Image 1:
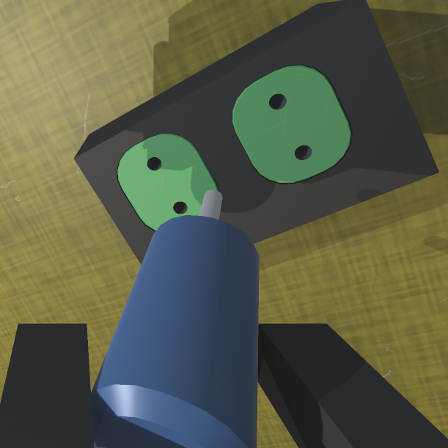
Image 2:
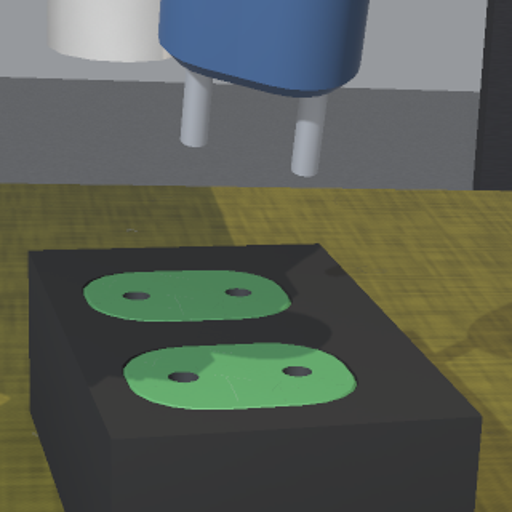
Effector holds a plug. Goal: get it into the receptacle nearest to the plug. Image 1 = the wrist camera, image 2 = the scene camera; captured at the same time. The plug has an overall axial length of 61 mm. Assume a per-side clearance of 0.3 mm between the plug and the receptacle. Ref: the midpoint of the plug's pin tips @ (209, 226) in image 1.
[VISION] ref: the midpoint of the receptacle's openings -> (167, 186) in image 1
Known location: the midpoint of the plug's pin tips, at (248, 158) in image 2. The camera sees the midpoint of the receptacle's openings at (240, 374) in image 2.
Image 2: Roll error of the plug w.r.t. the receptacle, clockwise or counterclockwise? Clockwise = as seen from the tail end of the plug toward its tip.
clockwise

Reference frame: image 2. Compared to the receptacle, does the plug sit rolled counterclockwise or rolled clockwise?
clockwise

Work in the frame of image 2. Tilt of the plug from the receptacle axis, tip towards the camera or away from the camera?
away

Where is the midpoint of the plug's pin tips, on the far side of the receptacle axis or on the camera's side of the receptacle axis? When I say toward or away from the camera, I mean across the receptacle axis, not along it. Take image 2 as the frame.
far side

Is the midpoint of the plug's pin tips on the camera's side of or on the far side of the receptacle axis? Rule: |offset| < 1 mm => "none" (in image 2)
far side

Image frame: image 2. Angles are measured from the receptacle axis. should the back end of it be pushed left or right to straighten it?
left

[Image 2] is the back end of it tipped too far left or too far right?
right
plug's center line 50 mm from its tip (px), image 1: (174, 403)
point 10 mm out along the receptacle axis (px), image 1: (168, 197)
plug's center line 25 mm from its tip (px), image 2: (263, 15)
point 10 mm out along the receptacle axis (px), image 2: (242, 316)
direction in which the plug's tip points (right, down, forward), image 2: [-0.18, 0.82, 0.55]
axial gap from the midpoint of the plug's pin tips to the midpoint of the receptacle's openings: 33.8 mm
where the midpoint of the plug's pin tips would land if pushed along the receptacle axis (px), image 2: (242, 353)
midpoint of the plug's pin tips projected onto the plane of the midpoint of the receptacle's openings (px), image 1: (197, 179)
